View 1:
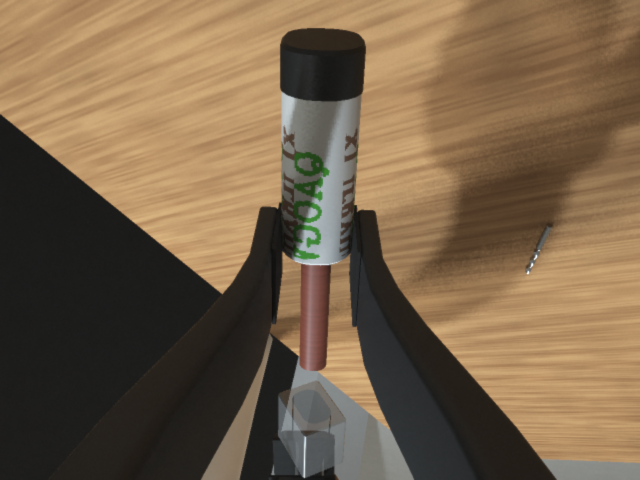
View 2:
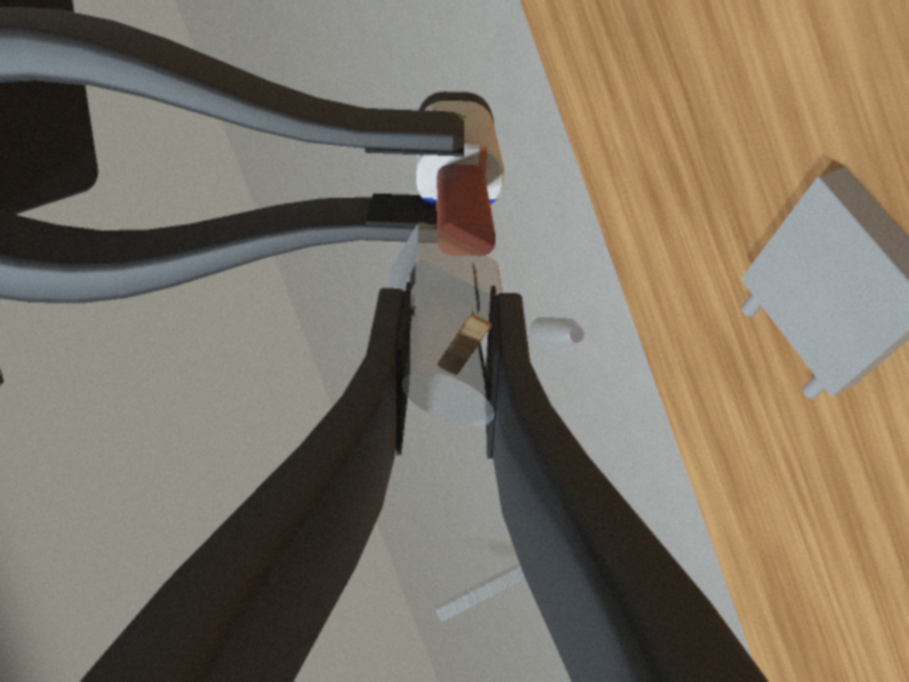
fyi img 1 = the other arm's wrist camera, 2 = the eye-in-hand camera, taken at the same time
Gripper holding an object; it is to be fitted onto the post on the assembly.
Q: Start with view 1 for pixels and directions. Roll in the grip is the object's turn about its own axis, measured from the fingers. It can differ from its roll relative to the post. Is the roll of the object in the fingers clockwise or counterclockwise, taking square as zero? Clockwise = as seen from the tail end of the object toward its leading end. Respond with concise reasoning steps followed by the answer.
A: Across its leading end, its midline runs from (290, 413) to (332, 398)
Square in the fingers, that would run from (288, 405) to (334, 406)
So it's rolled about 28° clockwise
Final answer: clockwise

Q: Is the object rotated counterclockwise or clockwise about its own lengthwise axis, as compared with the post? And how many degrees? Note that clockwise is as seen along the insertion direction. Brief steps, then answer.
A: Across its leading end, its midline runs from (290, 413) to (332, 398)
Matched to the post, that would run from (288, 405) to (334, 406)
So it's rolled about 28° clockwise
Final answer: clockwise, 28 degrees

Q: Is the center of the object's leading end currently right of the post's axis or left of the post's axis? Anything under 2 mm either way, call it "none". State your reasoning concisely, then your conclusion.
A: Leading end at (311, 406), post at (313, 355)
Gap along the axis ≈ 10.2 mm
Pushed straight on, it lands at (312, 368)
Its miss has a component of 0.1 px left
Scale that way ≈ 4.94 px/mm
Offset = 0.1 / 4.94 = 0.0 mm
Final answer: none

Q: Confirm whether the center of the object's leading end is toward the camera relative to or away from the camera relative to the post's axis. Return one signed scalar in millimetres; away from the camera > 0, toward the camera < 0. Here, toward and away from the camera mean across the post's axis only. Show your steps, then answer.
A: View 1: leading end at (311, 406), post at (313, 355)
View 2: leading end at (443, 268), post at (467, 239)
Let g be the gap along the axis, d the offset away from view 1's camera, and s the offset to the right in view 1
s ≈ 0.0 mm
In view 1 it looks 10.2 mm out along the axis: 0.75 g - 0.66 d = 10.2
In view 2 it looks -3.8 mm across the axis (right is positive): 0.99 d + 0.14 s = -3.8
Solving: g = 10.2 mm, d = -3.8 mm
Final answer: -3.8
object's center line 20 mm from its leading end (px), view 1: (309, 470)
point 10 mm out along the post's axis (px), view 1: (312, 391)
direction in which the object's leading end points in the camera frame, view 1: [0.03, -0.86, -0.51]
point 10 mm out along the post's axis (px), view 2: (469, 267)
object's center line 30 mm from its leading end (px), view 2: (447, 382)
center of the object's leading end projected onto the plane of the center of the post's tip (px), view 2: (441, 239)

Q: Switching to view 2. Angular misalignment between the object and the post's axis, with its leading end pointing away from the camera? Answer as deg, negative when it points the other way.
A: 0
